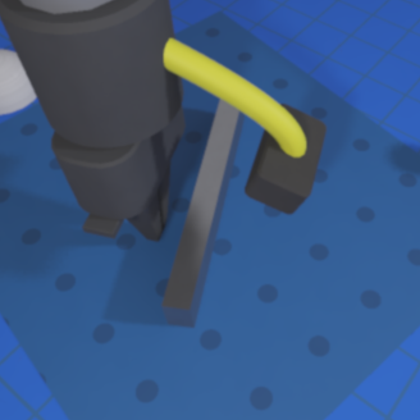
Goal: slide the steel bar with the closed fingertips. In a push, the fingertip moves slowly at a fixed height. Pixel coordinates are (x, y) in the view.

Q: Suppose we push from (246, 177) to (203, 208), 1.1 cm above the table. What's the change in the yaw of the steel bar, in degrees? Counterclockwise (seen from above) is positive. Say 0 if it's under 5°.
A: 0
